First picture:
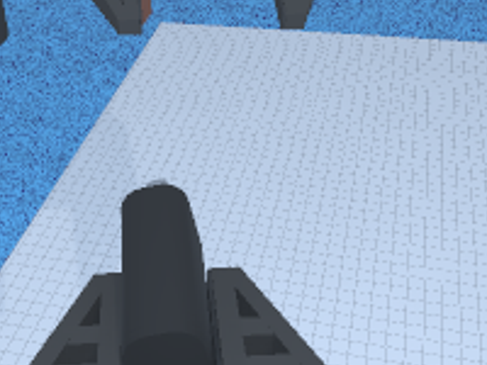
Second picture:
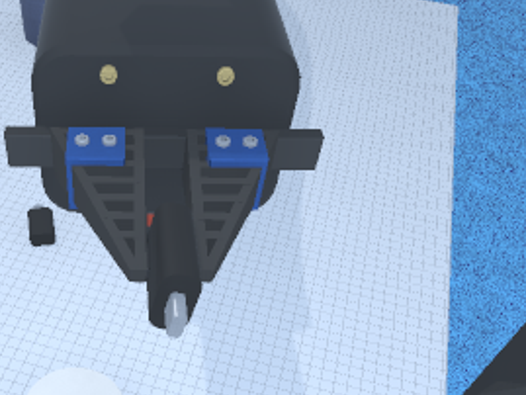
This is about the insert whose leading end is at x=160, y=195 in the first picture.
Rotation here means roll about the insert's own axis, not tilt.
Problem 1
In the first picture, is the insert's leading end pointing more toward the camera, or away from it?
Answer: Away

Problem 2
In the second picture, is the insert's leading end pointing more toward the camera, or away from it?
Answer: Toward

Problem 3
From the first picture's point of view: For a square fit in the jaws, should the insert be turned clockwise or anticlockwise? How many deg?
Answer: 12° clockwise

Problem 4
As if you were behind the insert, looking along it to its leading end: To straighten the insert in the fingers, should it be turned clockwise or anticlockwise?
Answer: Clockwise

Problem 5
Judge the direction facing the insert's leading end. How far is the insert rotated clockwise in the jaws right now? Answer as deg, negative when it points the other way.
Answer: 12
